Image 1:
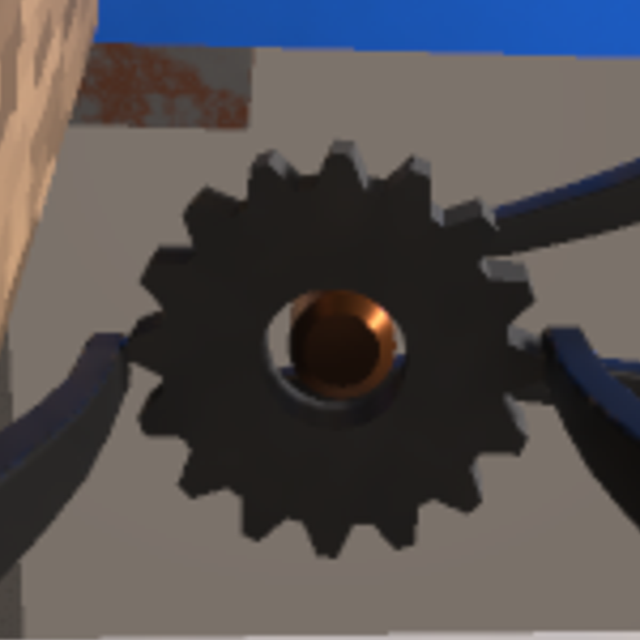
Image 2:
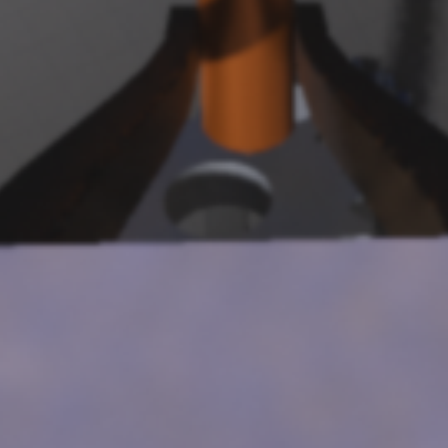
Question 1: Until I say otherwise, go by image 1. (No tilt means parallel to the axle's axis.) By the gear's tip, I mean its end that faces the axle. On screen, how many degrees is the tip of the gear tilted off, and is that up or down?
2°, up
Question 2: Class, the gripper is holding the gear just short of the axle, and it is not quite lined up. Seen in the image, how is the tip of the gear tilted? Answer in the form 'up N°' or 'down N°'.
up 2°
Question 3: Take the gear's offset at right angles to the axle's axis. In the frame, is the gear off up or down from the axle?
up
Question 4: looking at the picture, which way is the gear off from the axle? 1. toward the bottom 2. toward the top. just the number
2
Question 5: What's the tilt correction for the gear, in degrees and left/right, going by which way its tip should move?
3° left
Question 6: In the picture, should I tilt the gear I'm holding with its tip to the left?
Yes
